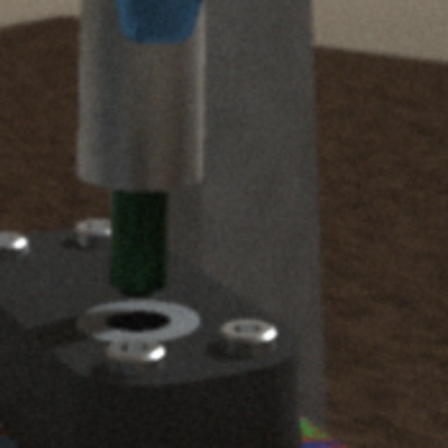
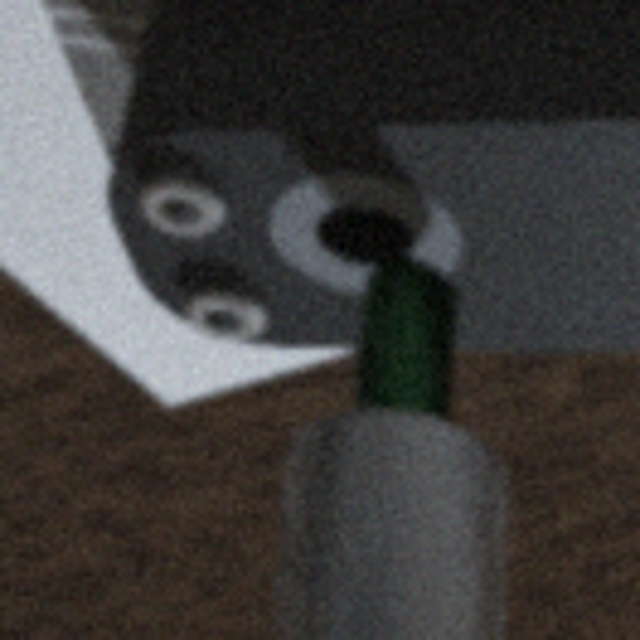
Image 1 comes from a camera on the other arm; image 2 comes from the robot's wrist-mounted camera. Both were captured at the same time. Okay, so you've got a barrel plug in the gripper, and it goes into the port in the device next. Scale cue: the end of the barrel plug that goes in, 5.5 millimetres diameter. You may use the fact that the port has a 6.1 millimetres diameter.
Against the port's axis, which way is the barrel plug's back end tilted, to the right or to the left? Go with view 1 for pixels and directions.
Right

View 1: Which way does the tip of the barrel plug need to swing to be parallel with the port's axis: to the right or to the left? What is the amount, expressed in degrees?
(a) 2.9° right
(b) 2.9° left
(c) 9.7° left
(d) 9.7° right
a
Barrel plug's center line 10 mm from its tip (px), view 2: (399, 447)
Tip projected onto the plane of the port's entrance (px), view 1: (138, 310)
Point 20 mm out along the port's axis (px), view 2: (329, 585)

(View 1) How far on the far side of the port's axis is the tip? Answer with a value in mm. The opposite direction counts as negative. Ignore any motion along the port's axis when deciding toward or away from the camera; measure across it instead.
+3.0
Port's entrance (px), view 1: (138, 321)
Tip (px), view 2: (412, 275)
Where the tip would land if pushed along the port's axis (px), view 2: (414, 247)
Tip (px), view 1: (137, 291)
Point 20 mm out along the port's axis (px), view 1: (130, 106)
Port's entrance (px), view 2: (365, 235)
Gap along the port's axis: 1.8 mm

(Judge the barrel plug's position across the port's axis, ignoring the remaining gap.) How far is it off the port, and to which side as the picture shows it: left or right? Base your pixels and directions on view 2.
3.0 mm to the right
